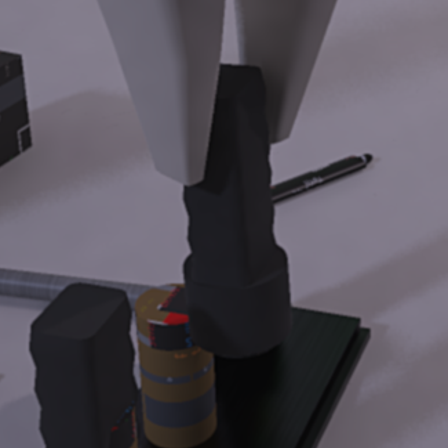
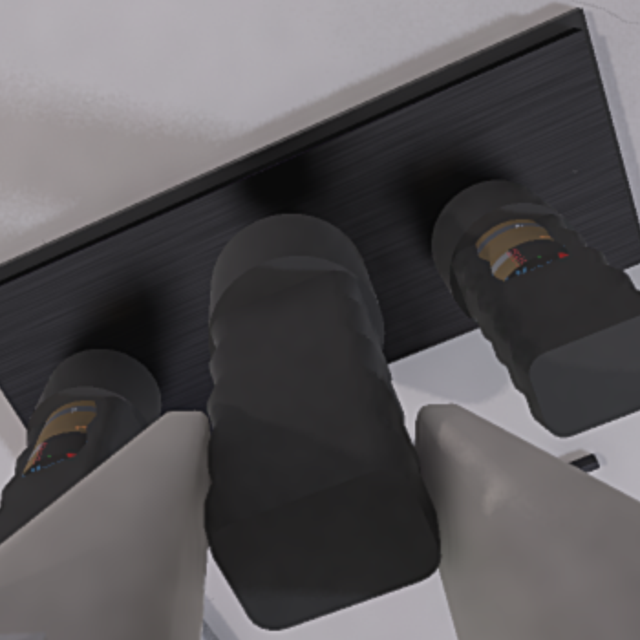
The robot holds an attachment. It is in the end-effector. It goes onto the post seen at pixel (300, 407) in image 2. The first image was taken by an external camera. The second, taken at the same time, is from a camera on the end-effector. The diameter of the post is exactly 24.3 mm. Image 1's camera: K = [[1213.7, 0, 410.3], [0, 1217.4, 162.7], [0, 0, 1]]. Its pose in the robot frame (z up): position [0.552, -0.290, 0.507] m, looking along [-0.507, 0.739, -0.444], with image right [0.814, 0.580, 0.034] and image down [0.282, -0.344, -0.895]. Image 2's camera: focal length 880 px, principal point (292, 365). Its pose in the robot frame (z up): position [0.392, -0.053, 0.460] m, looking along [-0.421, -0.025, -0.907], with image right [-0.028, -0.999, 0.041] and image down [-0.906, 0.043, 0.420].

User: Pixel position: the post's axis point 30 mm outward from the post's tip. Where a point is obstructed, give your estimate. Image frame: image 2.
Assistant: (308, 481)

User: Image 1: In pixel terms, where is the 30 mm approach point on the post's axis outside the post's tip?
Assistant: (167, 222)

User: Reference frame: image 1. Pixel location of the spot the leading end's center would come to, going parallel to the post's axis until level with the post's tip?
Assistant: (241, 332)

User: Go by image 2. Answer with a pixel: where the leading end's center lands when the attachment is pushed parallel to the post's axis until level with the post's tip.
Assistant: (289, 285)

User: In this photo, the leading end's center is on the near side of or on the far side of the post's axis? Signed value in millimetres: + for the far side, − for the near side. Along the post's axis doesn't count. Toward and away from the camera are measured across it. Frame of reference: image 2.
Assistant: -28.5

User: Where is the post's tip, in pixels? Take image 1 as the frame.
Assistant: (172, 303)

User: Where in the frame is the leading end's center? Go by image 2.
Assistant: (289, 288)

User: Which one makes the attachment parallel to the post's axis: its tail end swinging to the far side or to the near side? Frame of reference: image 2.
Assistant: near side

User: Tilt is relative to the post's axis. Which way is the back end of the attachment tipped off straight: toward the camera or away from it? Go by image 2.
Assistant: The back end is tipped away from the camera.

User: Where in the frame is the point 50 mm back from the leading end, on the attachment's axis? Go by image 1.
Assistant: (228, 184)

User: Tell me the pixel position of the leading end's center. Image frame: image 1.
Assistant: (241, 327)
